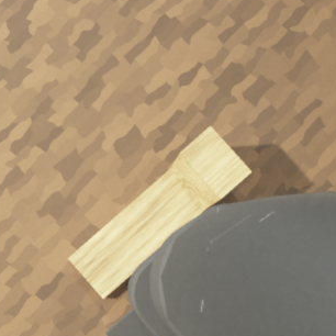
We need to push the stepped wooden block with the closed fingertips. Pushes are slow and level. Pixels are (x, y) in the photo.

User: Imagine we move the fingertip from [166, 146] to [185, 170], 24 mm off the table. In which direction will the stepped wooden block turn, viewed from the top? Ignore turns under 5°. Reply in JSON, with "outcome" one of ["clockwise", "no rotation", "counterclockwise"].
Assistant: {"outcome": "clockwise"}
